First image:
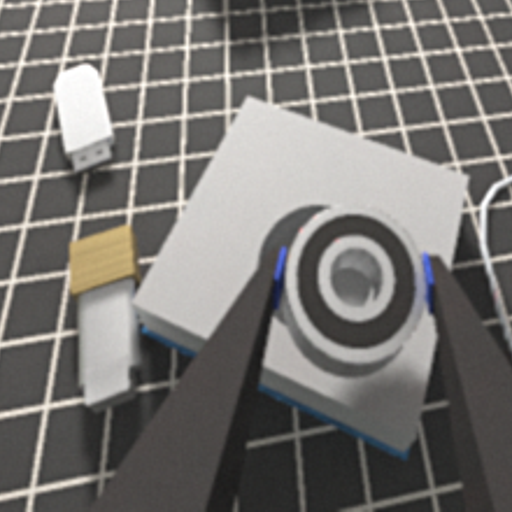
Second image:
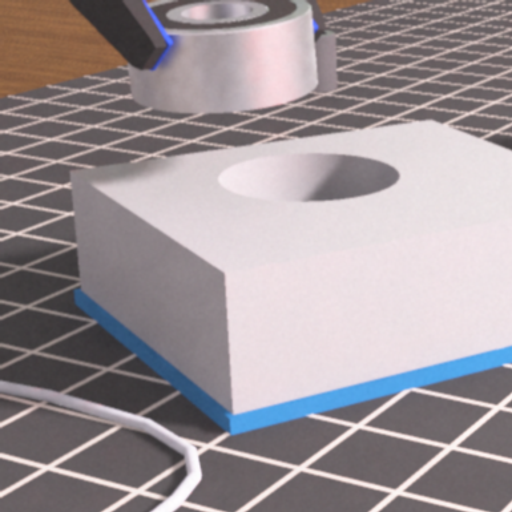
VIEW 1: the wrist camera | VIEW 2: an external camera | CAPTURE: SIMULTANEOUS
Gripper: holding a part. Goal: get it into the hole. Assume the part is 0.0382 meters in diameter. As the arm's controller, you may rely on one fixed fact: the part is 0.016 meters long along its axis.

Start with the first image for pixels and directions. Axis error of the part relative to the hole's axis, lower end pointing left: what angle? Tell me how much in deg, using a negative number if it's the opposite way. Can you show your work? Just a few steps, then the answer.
Lower end at (349, 295)
10 mm back along its center line: (353, 283)
If it were straight, that would be at (351, 283)
The difference has a component of 2.6 px right
At about 3.63 px/mm, that's 2.6 / 3.63 = 0.7 mm
Its back end leans asin(0.7 / 10) = 4° that way, so its lower end points left
Final answer: 4

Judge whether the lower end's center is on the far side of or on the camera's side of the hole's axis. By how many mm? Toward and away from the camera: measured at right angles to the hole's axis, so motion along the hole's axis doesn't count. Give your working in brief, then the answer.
The first image: lower end at (349, 295), hole at (316, 264)
The second image: lower end at (225, 87), hole at (310, 176)
Let g be the gap along the axis, d the offset away from the first image's camera, and s the offset to the right in the first image
s ≈ 10.9 mm
In the first image it looks -7.3 mm out along the axis: 0.31 g + 0.95 d - 0.08 s = -7.3
In the second image it looks 18.9 mm out along the axis: 0.96 g - 0.2 d - 0.18 s = 18.9
Solving: g = 19.0 mm, d = -13.0 mm
Final answer: 13.0 mm to the camera's side
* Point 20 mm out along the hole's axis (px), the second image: (306, 84)
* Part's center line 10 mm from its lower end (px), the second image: (220, 40)
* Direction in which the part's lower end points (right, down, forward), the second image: [0.02, 0.91, 0.41]
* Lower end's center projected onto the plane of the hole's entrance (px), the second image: (230, 174)
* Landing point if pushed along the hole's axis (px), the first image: (345, 315)

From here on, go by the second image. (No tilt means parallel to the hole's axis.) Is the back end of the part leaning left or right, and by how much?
Left, 3°

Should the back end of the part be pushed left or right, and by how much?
Right, 3°

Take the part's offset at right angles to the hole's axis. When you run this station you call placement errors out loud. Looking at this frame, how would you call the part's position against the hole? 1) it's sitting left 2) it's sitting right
1

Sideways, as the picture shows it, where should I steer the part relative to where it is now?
Further right
